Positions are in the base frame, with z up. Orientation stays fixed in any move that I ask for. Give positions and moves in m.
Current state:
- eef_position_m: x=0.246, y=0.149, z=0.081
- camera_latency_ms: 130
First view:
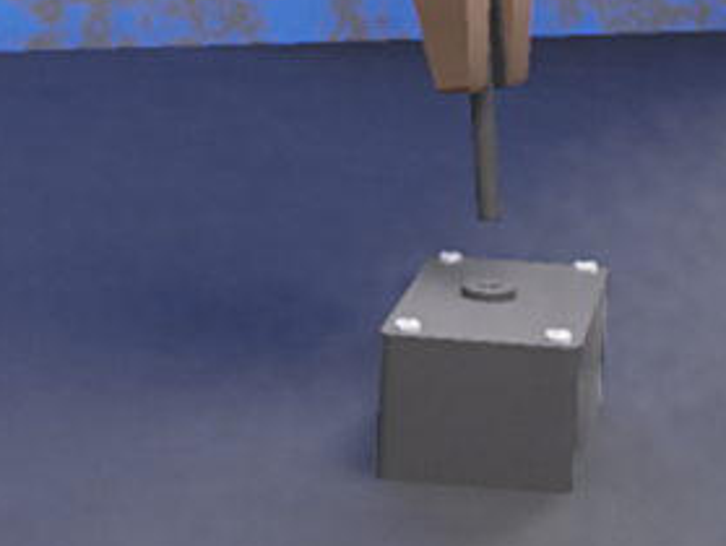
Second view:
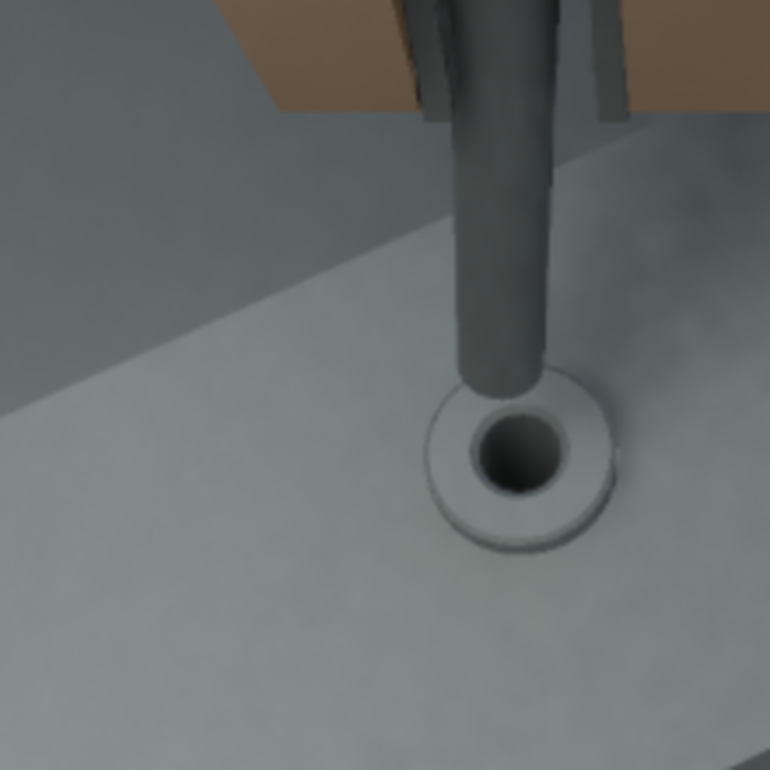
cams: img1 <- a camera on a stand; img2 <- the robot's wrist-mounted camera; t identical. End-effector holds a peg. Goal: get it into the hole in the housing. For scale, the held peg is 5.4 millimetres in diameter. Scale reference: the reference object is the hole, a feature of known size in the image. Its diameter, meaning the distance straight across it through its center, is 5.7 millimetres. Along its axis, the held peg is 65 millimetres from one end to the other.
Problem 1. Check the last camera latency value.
130 ms
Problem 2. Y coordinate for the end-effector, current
0.149
